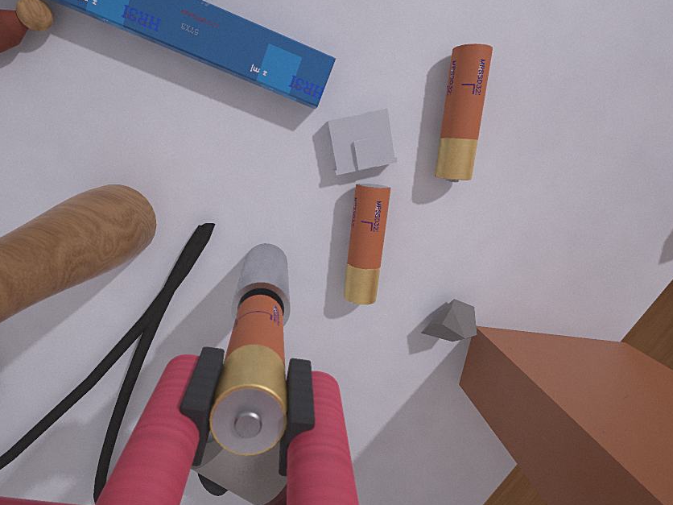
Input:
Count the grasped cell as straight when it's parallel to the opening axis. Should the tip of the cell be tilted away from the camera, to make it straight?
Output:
No

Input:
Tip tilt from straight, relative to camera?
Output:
5° away from the camera.

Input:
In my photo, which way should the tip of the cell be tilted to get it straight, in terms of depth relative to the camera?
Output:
Toward the camera
